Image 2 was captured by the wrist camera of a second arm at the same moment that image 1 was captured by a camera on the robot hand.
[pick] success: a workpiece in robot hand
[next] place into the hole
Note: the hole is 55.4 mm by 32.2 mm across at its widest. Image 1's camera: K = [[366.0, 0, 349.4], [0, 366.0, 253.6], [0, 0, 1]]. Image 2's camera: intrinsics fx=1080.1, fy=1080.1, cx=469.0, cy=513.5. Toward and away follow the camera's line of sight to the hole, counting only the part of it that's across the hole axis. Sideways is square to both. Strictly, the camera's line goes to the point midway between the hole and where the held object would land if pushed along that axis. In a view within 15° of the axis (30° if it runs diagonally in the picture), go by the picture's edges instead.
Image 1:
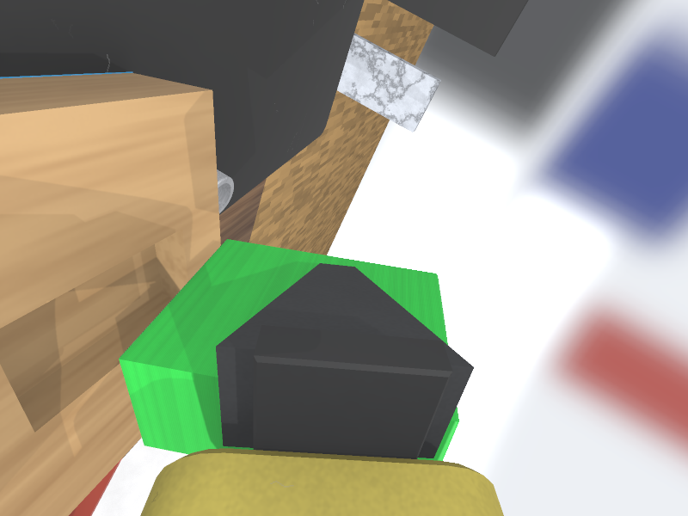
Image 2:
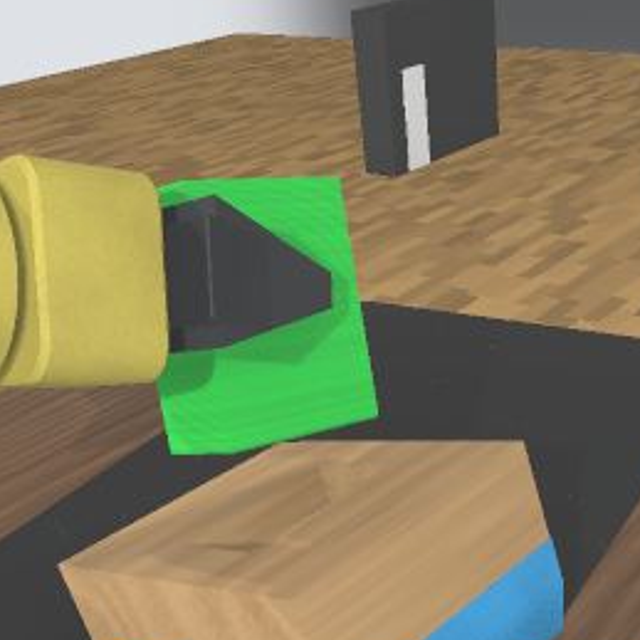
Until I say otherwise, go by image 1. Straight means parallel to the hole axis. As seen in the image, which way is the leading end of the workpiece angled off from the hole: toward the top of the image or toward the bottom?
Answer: bottom
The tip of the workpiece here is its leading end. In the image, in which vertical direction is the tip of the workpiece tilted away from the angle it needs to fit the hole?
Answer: Down
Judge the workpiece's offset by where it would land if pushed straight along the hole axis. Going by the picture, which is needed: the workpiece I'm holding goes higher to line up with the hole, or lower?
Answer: lower
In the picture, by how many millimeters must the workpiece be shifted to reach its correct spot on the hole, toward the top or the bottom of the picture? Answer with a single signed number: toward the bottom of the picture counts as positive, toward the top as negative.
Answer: +4.3 mm
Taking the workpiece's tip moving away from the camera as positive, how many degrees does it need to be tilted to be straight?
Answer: 7°
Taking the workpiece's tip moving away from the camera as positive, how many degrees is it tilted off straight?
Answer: -7°
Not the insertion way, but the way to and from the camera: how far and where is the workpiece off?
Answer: 3.4 mm too far from the camera
